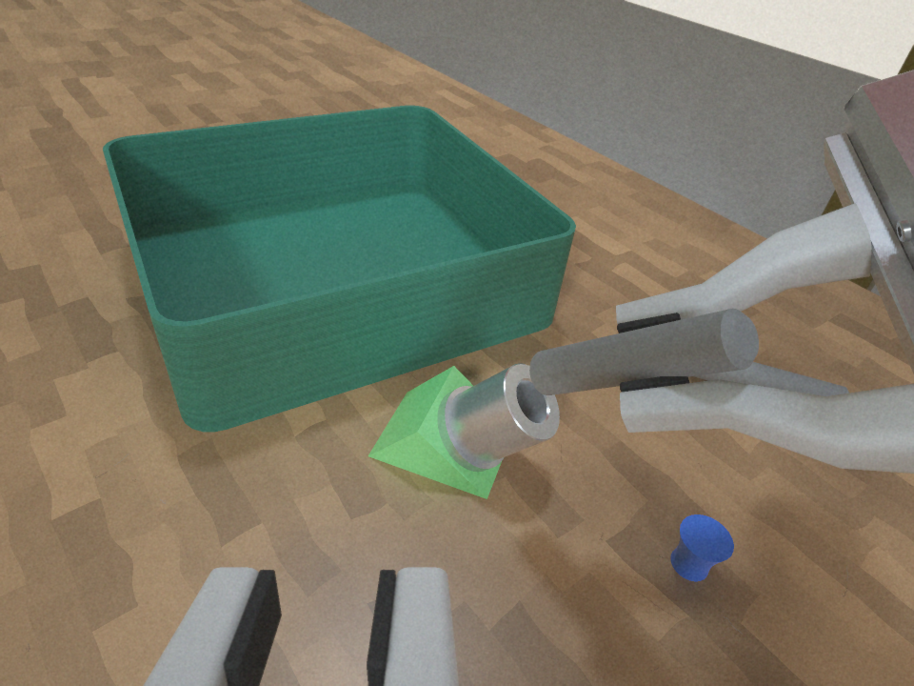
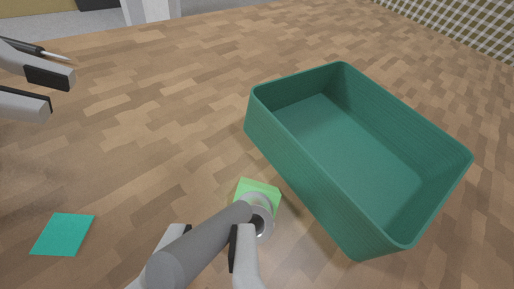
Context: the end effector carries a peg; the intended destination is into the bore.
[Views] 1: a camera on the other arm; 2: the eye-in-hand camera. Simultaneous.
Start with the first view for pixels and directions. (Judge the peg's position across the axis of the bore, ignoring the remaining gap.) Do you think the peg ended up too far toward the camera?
Yes

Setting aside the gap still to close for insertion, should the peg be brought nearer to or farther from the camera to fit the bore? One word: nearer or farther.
farther

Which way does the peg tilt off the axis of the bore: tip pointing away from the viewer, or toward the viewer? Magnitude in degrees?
13° away

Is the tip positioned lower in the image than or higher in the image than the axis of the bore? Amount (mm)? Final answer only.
6.7 mm higher

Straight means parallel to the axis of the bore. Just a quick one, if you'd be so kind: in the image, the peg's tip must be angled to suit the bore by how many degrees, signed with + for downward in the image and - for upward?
+11°

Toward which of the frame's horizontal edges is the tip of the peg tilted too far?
Toward the top edge
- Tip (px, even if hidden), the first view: (542, 373)
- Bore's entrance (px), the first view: (533, 400)
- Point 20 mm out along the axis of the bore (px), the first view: (579, 379)
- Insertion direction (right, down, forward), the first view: [-0.66, 0.40, 0.64]
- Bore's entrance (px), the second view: (253, 225)
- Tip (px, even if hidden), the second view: (242, 210)
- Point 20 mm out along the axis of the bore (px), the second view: (253, 239)
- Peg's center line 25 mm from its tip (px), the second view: (223, 226)
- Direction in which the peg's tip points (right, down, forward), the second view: [0.30, 0.01, 0.95]
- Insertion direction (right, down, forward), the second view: [0.00, -0.01, 1.00]
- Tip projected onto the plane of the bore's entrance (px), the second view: (243, 201)
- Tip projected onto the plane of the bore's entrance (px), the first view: (498, 394)

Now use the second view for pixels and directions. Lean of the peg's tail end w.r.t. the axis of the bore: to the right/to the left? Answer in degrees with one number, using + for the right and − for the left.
-17

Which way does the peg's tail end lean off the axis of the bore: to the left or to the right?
Left
